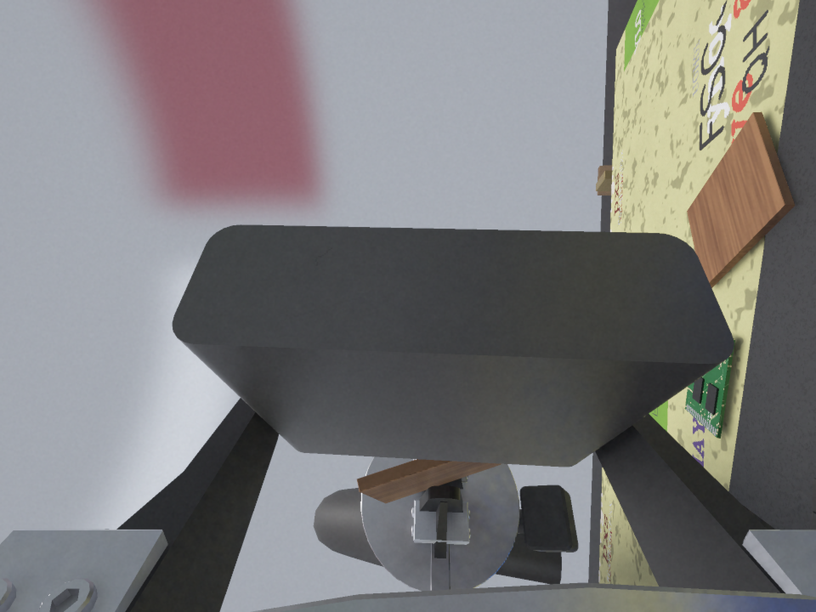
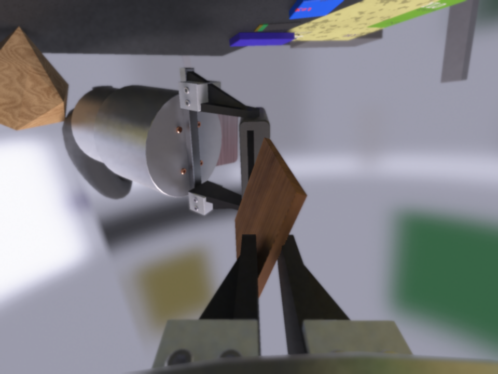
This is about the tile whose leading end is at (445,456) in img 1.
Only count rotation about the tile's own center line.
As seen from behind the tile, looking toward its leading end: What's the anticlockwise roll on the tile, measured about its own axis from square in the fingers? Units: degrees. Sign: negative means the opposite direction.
-19
